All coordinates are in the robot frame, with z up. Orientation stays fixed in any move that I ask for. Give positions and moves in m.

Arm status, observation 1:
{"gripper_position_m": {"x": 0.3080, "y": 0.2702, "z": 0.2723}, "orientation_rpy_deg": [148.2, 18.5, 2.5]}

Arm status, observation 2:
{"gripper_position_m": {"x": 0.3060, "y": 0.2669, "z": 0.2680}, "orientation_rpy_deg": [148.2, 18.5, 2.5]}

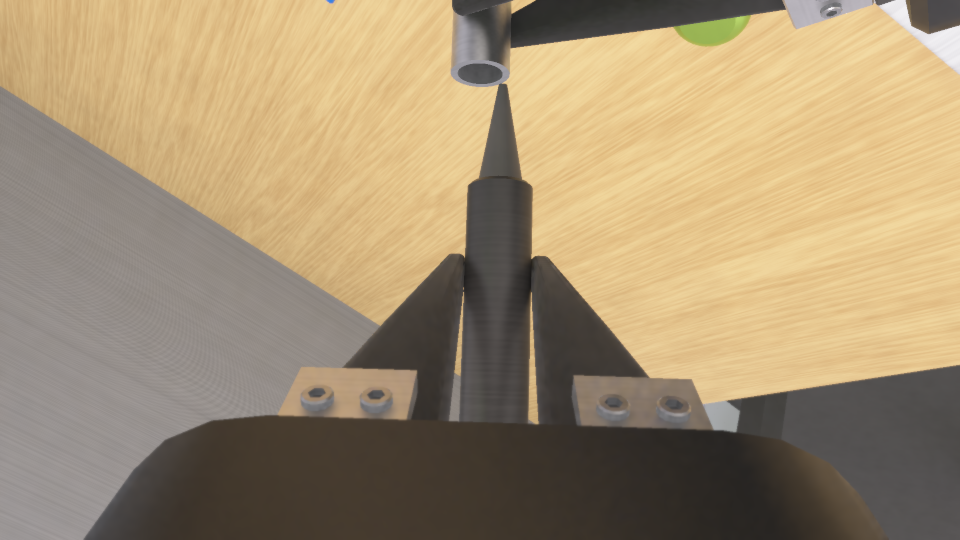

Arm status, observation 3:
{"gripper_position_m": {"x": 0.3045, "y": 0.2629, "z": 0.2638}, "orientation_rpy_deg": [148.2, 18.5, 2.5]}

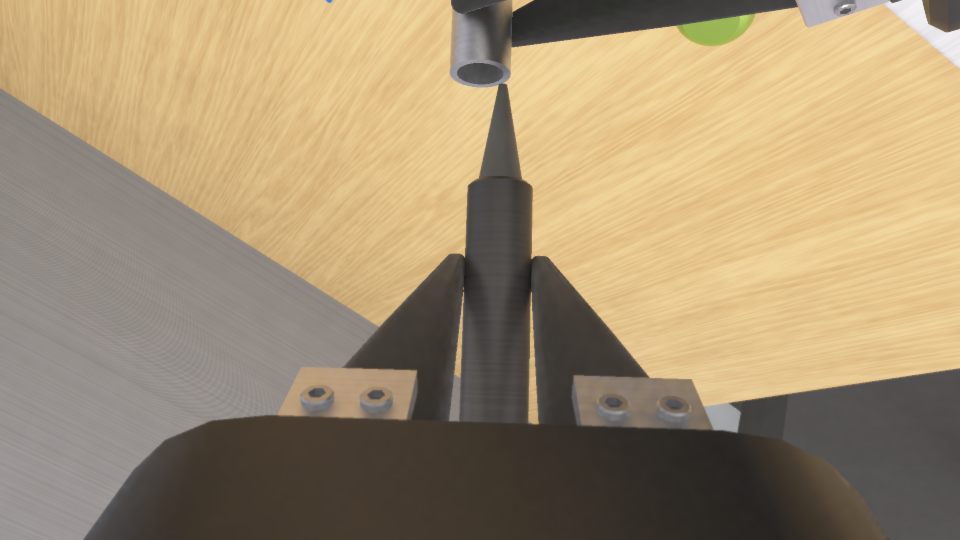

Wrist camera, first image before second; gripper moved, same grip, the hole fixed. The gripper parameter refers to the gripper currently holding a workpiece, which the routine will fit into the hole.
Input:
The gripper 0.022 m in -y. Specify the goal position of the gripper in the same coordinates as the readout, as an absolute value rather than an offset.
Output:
{"x": 0.3045, "y": 0.2409, "z": 0.2638}
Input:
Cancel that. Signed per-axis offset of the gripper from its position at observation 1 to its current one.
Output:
{"x": -0.0035, "y": -0.0073, "z": -0.0085}
